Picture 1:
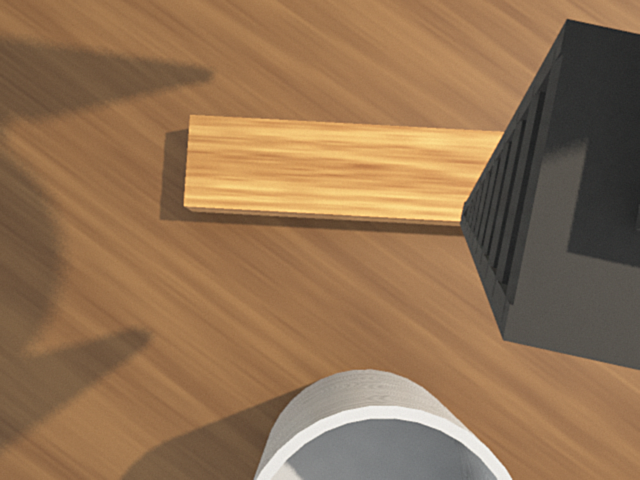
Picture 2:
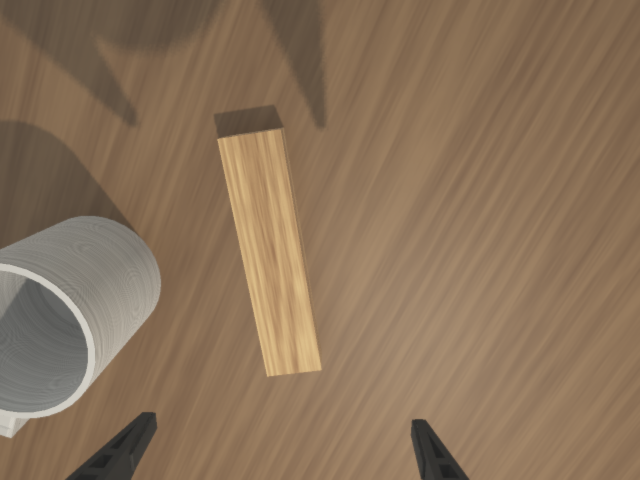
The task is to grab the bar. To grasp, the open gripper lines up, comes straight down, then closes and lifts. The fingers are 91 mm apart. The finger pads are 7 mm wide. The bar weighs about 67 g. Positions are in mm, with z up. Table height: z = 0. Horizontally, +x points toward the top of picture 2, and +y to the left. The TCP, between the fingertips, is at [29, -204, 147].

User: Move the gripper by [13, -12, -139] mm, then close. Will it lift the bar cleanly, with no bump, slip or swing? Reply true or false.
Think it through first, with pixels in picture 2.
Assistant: Open fingertips: [253, 258] and [395, 261]
Their height above the table: 8 mm
Way in: a finger hits the bar at [249, 260].
Answer: false
